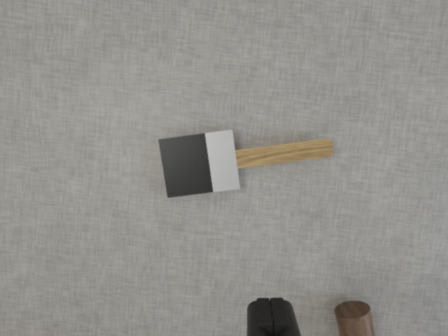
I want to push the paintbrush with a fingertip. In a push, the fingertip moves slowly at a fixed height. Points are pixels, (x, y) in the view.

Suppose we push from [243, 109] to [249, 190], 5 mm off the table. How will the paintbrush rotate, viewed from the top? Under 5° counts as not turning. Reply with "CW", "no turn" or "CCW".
CW
